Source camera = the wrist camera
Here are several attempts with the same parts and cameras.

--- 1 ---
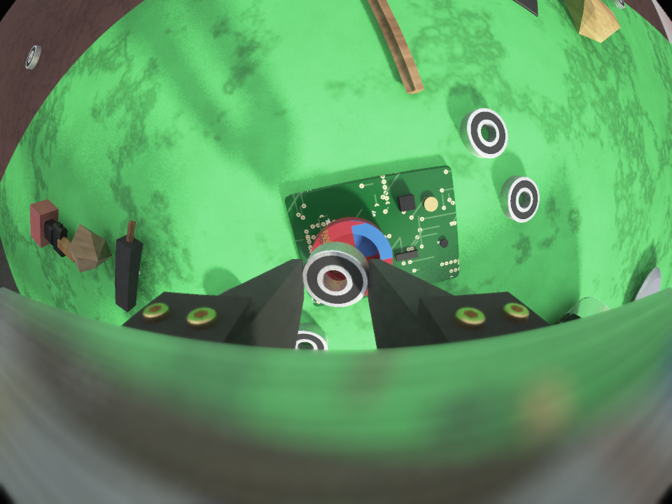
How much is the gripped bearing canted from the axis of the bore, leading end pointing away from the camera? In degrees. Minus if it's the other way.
-7

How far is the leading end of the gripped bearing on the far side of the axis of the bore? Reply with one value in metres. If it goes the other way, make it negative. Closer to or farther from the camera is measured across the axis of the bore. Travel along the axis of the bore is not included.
-0.0021

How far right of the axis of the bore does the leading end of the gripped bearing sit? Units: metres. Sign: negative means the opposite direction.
-0.0060
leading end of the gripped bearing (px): (337, 270)
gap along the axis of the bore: 0.0132 m

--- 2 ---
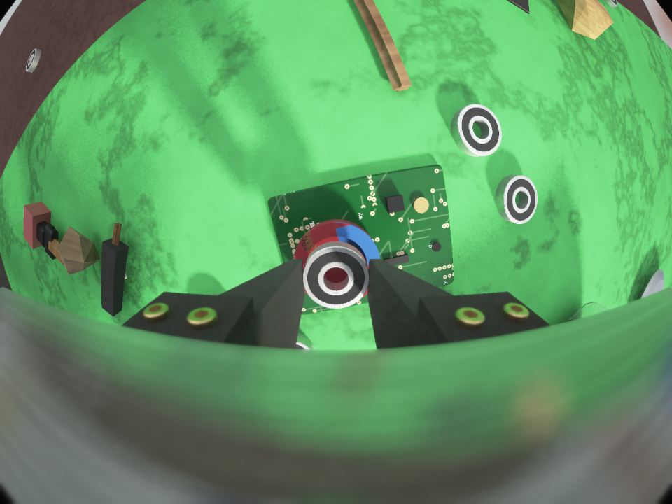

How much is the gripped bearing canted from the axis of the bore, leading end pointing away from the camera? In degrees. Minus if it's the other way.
0

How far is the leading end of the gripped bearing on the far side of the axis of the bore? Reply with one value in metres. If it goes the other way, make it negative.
0.0000

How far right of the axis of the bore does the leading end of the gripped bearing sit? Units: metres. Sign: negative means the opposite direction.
-0.0003
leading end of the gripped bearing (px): (336, 272)
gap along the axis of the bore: 0.0065 m

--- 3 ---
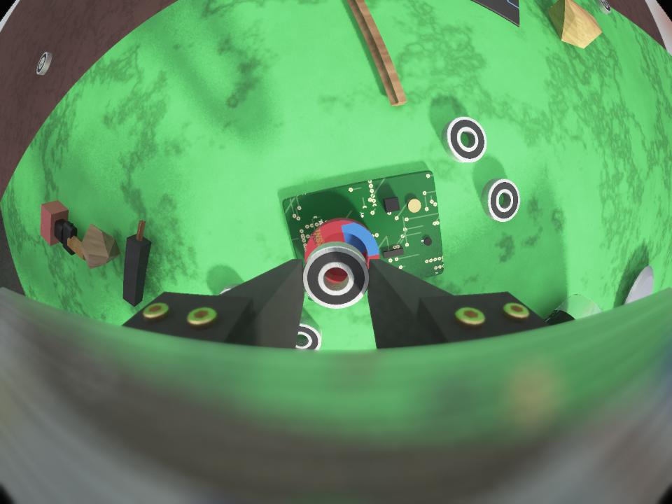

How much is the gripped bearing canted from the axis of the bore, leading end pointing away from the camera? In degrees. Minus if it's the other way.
1

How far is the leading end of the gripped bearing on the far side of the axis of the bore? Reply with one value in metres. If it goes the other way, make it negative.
-0.0028

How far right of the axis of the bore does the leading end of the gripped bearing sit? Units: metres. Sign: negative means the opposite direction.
-0.0028
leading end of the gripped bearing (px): (336, 272)
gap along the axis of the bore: 0.0249 m

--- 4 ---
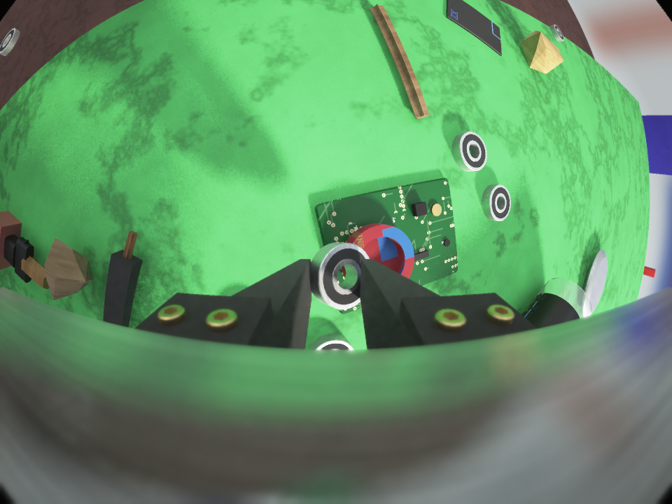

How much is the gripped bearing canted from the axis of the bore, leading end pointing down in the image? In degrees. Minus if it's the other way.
6

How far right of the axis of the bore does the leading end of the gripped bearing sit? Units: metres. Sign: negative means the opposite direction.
-0.0268
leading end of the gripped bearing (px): (336, 274)
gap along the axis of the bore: 0.0157 m

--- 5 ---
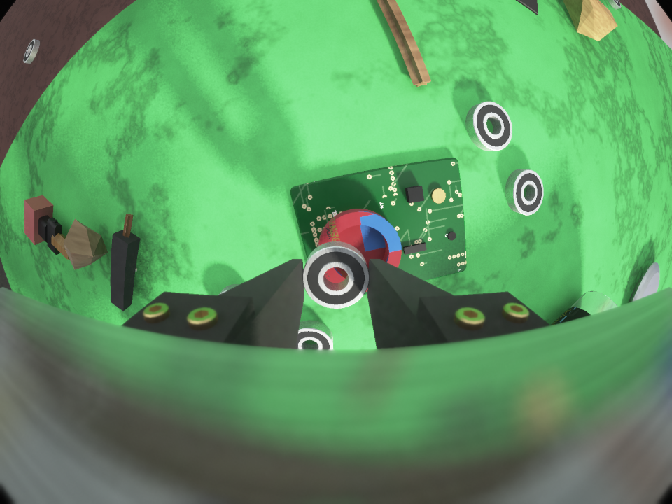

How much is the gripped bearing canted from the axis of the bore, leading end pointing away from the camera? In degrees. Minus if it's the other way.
2

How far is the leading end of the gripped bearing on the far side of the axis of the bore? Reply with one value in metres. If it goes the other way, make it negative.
0.0015

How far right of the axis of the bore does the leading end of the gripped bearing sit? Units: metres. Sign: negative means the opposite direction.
-0.0108
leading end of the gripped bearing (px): (336, 272)
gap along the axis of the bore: 0.0104 m

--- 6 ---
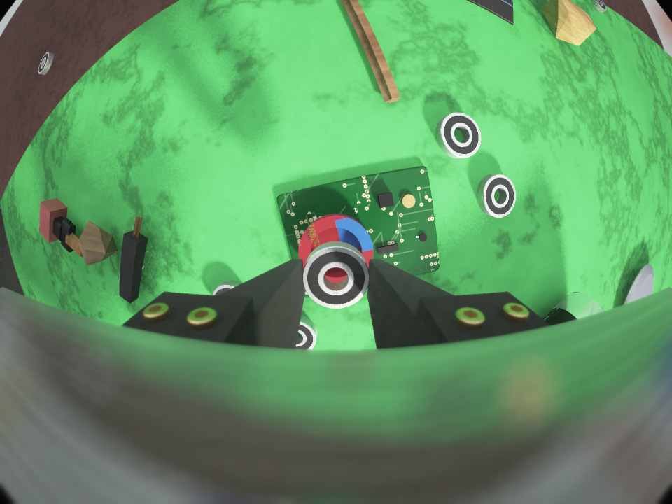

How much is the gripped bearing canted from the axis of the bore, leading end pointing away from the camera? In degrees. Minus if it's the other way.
0

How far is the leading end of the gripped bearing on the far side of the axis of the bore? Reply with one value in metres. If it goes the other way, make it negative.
0.0000

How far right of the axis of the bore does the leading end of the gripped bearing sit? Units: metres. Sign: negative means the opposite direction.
0.0000
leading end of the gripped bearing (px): (336, 272)
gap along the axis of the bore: 0.0251 m

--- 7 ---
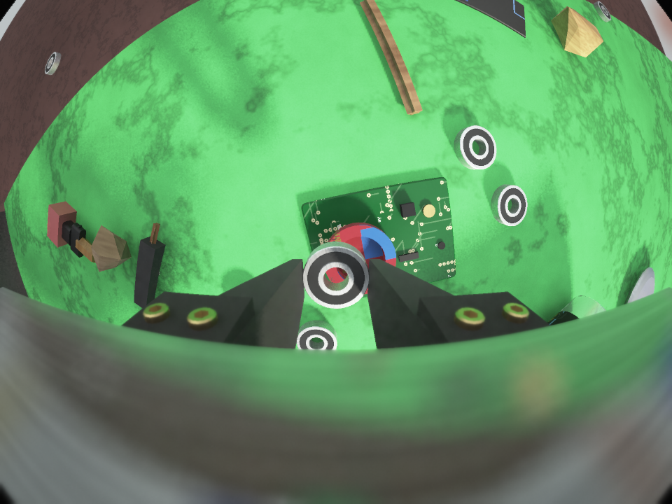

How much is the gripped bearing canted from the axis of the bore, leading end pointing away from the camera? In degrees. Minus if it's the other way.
-1

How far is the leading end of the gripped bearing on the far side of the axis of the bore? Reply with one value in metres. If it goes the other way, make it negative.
-0.0064

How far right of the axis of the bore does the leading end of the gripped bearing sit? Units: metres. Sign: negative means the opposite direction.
-0.0112
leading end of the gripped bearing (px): (336, 272)
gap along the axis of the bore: 0.0271 m

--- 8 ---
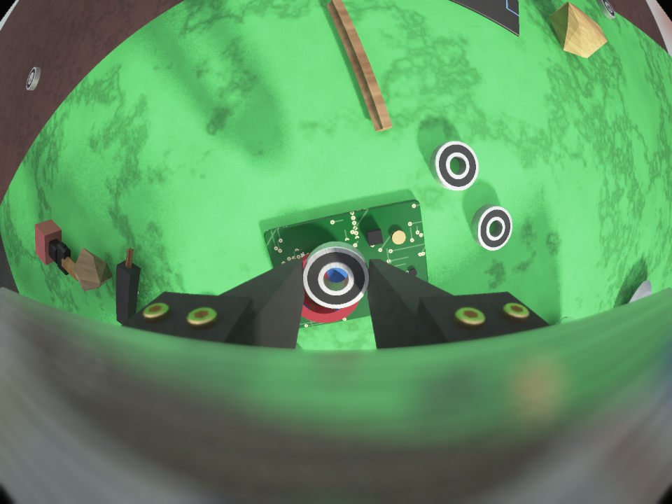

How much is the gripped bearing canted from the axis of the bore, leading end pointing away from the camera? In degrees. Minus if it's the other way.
0

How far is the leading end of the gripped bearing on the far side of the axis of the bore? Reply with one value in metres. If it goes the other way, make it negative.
-0.0182

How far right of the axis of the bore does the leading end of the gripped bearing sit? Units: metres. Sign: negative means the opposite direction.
0.0048
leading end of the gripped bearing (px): (336, 271)
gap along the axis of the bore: 0.0187 m
